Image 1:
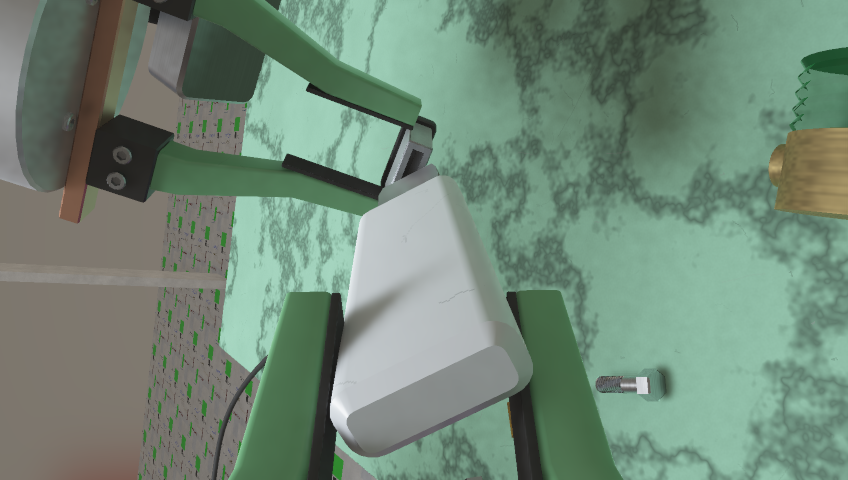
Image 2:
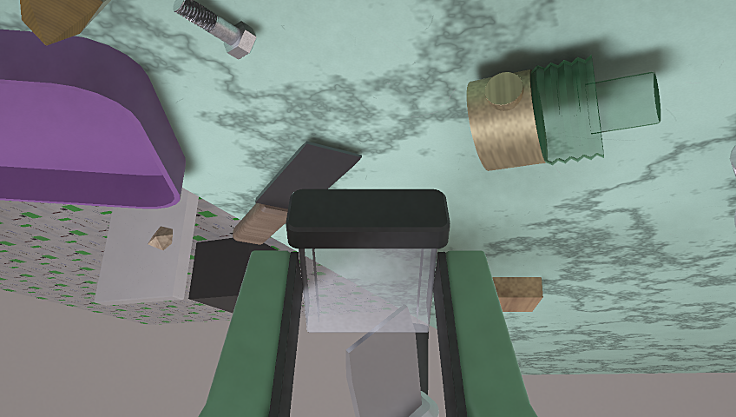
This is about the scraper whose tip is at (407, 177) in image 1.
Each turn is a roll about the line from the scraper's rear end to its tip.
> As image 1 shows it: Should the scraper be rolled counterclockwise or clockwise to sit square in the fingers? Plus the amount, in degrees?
27° clockwise
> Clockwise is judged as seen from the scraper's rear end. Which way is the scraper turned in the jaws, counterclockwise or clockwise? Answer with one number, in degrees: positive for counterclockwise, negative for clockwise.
27
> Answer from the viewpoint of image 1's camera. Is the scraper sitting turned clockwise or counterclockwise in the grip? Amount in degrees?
27° counterclockwise
